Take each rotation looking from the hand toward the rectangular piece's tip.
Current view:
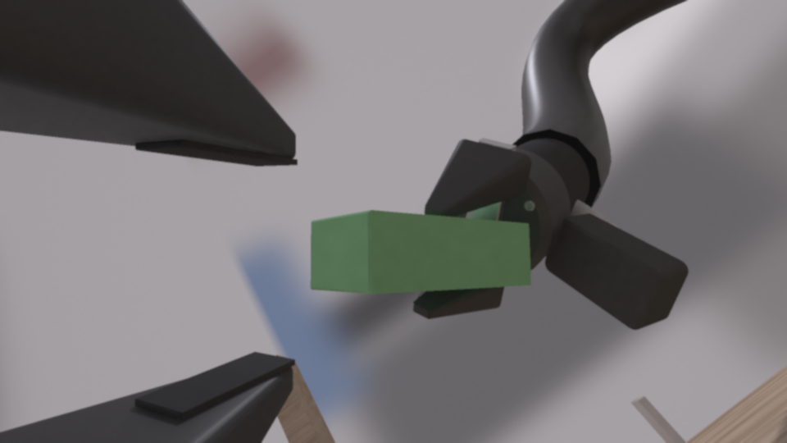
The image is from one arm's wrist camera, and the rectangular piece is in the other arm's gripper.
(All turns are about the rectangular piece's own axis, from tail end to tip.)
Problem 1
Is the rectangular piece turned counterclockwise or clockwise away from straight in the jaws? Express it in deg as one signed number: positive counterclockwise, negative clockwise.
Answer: -29

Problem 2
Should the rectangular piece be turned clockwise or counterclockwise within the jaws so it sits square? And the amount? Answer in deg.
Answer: counterclockwise, 29 deg
